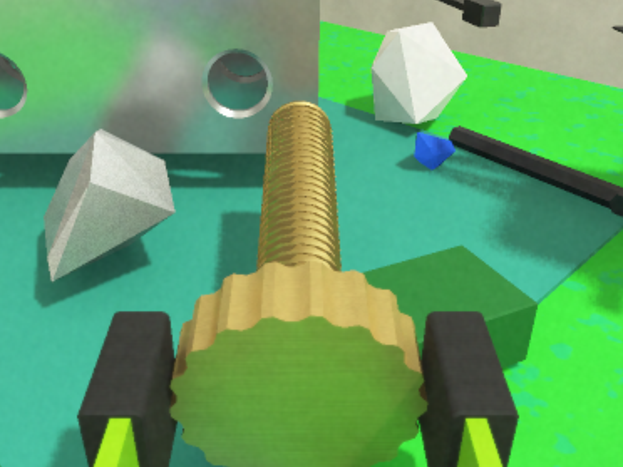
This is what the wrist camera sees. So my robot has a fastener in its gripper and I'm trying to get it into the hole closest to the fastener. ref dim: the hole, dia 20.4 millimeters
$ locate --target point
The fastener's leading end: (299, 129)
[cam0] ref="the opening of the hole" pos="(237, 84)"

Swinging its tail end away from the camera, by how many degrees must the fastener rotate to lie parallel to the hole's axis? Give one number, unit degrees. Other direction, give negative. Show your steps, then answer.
If it were straight, the fastener would be seen about 22° from end-on
It's seen about 28° from end-on
Its tail end leans 28 - 22 = 6° farther from the camera, so its tip points closer to the camera
Answer: -6

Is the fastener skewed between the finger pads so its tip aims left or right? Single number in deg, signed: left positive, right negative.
0

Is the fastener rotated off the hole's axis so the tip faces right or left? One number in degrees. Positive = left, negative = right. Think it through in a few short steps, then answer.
Tip at (299, 129)
50 mm back along its center line: (299, 224)
If it were straight, that would be at (299, 207)
The difference has a component of 1.6 px right
At about 4.01 px/mm, that's 1.6 / 4.01 = 0.4 mm
Its tail end leans asin(0.4 / 50) = 0° that way
Answer: 0

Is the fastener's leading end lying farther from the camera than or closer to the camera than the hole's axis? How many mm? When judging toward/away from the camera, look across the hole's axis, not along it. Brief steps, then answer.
Tip at (299, 129), hole at (237, 84)
Gap along the axis ≈ 28.1 mm
Pushed straight in, it lands at (299, 97)
Its miss has a component of 5.6 px farther from the camera
Scale that way ≈ 2.87 px/mm
Offset = 5.6 / 2.87 = 2.0 mm
Answer: farther, 2.0 mm

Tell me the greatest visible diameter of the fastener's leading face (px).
59 px

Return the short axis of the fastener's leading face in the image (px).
53 px

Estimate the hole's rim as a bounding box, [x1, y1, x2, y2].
[206, 54, 267, 112]

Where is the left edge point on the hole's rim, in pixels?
(206, 80)

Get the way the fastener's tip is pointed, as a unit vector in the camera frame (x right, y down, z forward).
[0.00, -0.62, 0.78]

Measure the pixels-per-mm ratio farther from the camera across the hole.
2.9
